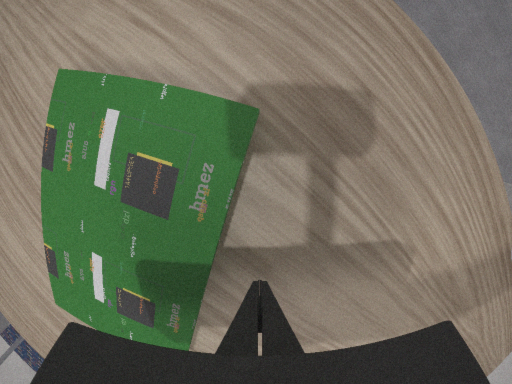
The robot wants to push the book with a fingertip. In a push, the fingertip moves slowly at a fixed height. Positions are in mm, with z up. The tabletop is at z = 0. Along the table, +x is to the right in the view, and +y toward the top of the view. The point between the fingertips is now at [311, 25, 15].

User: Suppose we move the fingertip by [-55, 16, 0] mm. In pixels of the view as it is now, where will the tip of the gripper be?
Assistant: [161, 262]

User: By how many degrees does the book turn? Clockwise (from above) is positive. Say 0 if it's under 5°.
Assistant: 0

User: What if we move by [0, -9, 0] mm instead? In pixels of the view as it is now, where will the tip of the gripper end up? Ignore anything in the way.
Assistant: [259, 302]

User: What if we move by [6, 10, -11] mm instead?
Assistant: [270, 265]
